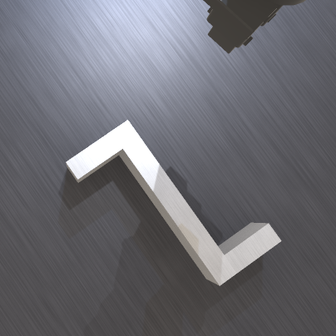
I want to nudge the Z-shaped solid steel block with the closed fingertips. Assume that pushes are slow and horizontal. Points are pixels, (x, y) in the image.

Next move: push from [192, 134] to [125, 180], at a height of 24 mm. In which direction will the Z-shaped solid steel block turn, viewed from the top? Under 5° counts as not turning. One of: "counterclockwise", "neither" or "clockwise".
counterclockwise
